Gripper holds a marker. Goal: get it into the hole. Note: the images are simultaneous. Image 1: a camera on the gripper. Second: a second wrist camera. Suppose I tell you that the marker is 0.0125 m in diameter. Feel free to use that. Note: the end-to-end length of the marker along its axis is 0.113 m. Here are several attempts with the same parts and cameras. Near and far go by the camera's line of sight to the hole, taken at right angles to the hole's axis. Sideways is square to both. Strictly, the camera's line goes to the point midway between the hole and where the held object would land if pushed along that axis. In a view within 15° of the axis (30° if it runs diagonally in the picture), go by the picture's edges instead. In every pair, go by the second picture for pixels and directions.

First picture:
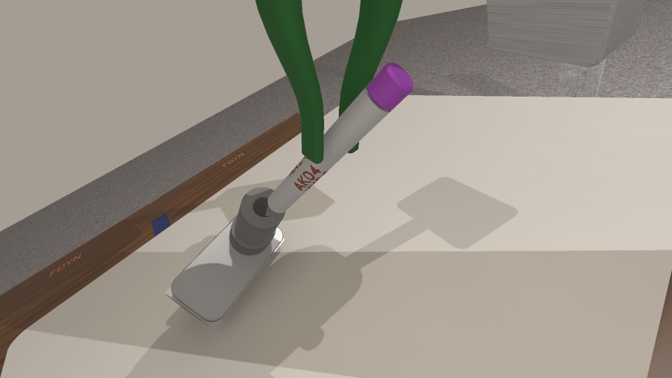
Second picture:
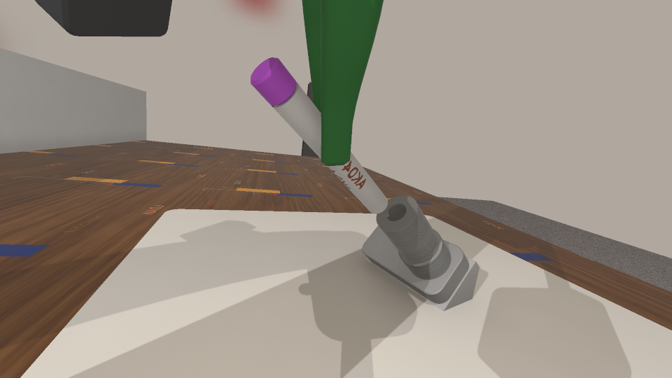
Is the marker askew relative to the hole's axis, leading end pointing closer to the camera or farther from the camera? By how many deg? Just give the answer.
13° farther
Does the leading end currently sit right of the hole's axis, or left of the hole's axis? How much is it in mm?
5.5 mm left
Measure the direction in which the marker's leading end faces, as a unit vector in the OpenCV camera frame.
[0.50, 0.50, 0.71]

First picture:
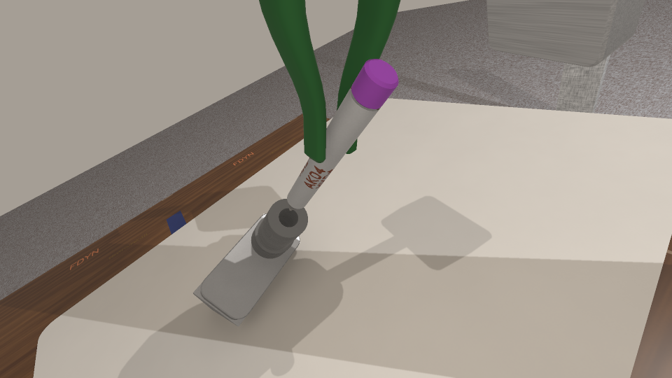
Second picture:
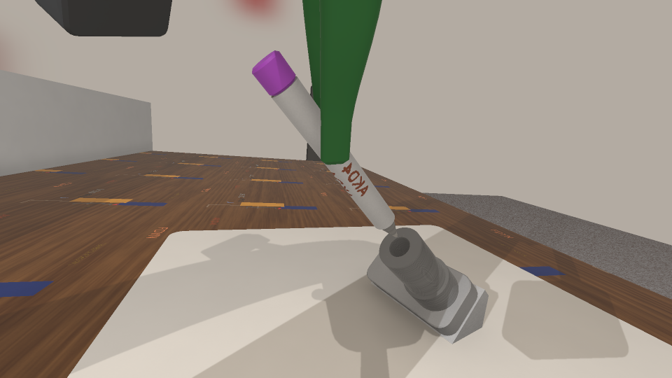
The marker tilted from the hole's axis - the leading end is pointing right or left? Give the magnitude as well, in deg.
2° left
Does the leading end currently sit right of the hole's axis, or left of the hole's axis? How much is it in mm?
2.6 mm right
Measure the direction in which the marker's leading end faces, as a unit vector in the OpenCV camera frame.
[0.53, 0.65, 0.54]

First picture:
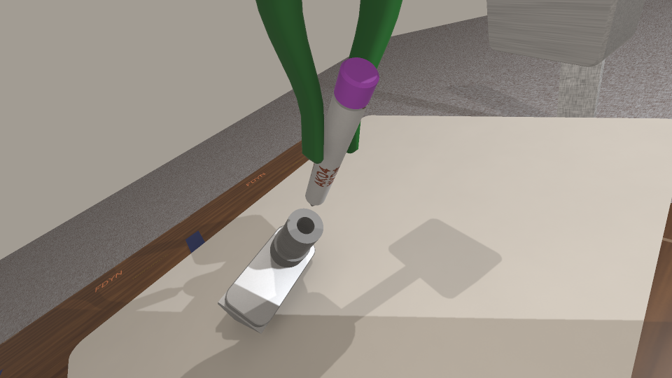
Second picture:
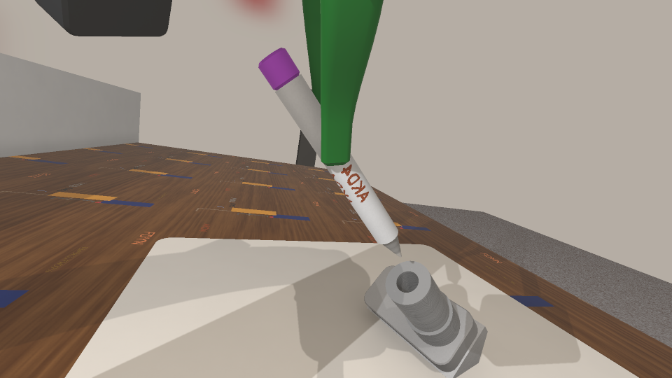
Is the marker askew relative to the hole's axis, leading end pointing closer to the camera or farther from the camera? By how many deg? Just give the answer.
11° closer
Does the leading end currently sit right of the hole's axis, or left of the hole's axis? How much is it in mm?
5.0 mm right
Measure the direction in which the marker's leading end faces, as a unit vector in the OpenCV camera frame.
[0.52, 0.76, 0.38]

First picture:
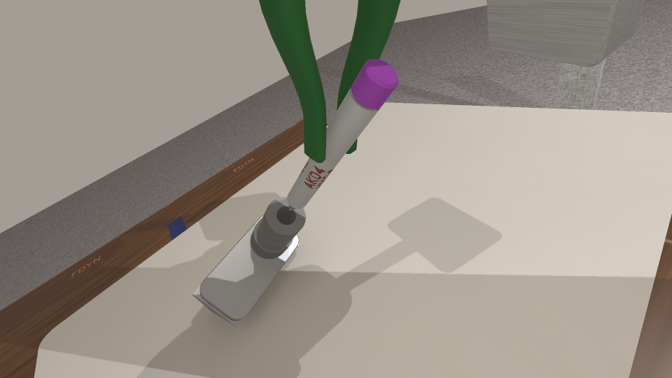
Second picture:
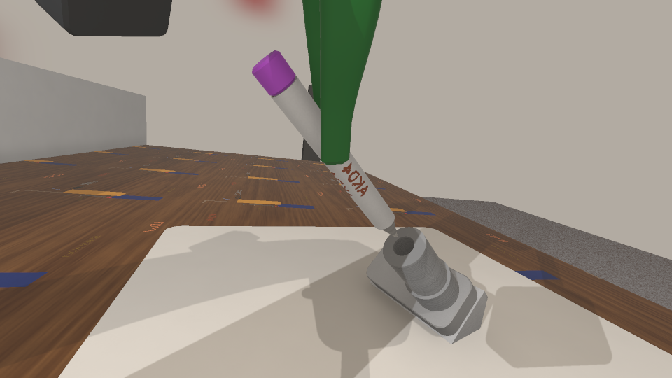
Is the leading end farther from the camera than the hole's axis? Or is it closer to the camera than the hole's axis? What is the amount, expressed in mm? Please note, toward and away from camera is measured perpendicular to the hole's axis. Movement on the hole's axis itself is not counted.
0.0 mm
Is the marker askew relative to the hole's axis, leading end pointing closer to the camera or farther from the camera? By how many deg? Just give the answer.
0°
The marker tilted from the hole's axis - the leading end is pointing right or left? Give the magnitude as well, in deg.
0°
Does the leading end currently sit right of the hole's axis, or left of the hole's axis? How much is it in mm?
0.0 mm
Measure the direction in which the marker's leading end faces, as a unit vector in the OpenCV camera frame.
[0.53, 0.65, 0.54]
